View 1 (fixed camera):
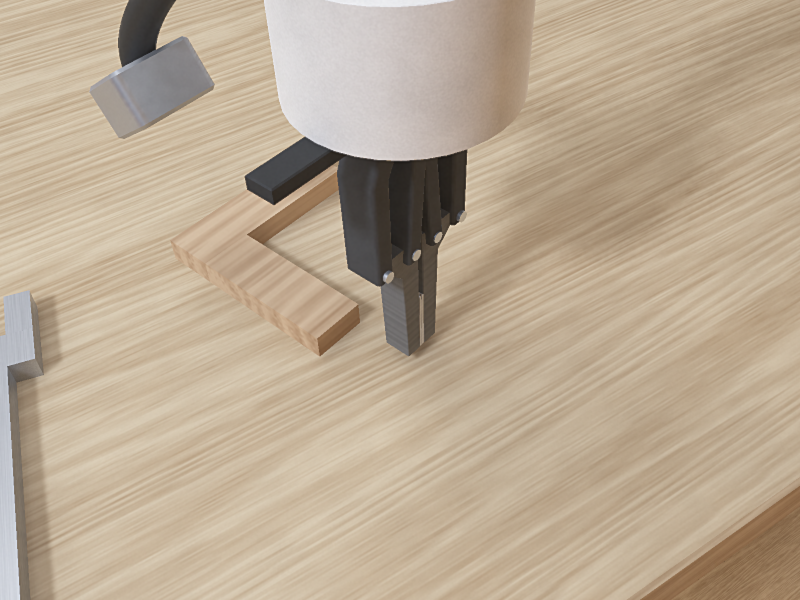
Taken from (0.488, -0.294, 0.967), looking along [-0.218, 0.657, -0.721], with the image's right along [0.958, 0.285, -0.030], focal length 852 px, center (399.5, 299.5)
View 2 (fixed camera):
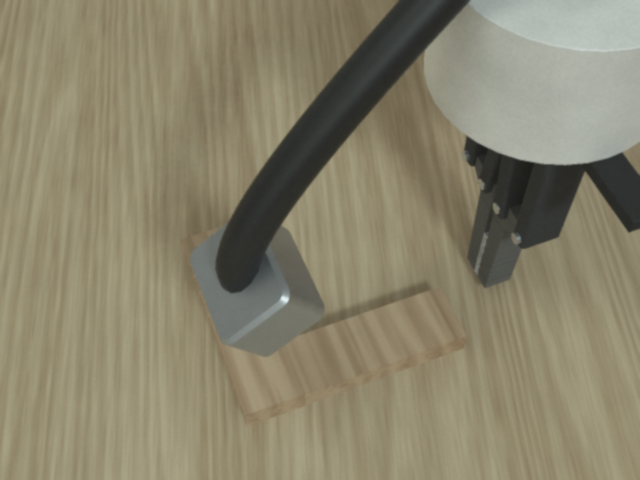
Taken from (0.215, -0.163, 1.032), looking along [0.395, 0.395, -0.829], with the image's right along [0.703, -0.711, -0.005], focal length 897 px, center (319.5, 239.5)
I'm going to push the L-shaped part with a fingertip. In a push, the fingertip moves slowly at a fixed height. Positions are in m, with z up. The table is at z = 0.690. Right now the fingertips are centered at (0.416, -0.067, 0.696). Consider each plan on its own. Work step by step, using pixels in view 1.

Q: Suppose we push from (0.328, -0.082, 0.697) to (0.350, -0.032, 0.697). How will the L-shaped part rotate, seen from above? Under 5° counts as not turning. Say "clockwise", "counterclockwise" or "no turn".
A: Center of mass: (269, 246)
Path: (204, 320) to (294, 253)
Looking along the push, its line passes 0.014 m right of the center of mass.
Pushing on the right turns it counterclockwise.
Answer: counterclockwise

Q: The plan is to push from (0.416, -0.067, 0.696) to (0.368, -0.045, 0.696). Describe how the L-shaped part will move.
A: Center of mass: (269, 246)
Path: (410, 337) to (321, 281)
Looking along the push, its line passes 0.001 m left of the center of mass.
That leaves almost no lever to turn it.
Answer: It slides along with almost no turn.

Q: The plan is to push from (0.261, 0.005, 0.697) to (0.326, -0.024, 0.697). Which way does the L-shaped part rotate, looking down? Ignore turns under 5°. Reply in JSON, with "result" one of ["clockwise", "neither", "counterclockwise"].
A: Center of mass: (269, 246)
Path: (160, 174) to (254, 232)
Looking along the push, its line passes 0.001 m left of the center of mass.
That leaves almost no lever to turn it.
Answer: {"result": "neither"}
